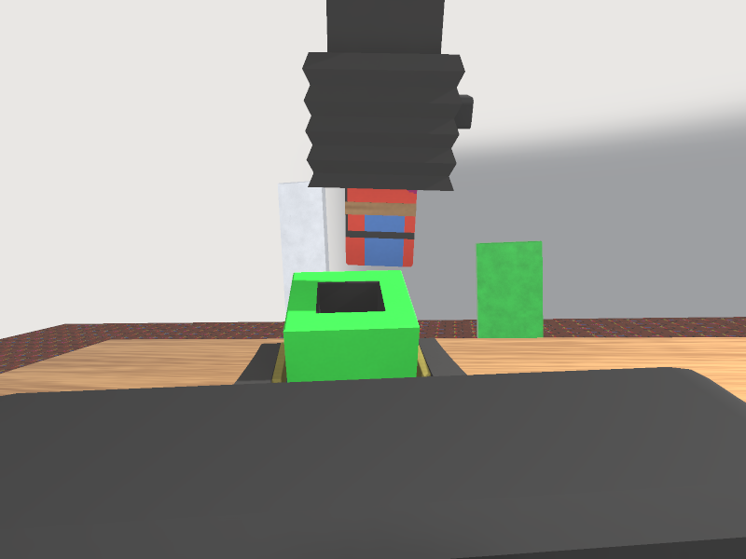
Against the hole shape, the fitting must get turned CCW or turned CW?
CCW

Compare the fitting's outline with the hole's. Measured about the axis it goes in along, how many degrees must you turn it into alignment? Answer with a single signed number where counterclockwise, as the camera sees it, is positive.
+8 degrees

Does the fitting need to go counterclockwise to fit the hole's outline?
Yes

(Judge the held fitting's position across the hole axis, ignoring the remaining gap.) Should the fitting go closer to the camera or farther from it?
Closer

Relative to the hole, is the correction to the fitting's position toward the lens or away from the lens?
Toward the lens

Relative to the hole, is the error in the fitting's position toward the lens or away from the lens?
Away from the lens

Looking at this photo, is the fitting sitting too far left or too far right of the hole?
It's sitting too far right.

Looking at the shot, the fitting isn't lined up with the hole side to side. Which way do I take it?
Left
